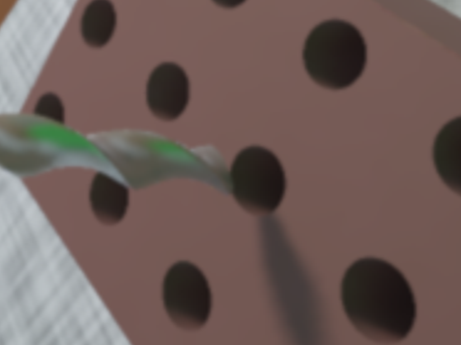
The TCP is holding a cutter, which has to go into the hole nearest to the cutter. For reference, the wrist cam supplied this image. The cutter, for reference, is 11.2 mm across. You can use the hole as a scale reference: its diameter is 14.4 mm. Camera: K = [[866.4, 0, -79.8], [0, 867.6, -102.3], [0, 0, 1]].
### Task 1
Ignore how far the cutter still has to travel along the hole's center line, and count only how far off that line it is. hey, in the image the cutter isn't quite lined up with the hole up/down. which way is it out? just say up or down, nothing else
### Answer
up

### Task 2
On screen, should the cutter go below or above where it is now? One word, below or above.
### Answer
below

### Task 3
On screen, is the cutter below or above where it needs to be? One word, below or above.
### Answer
above
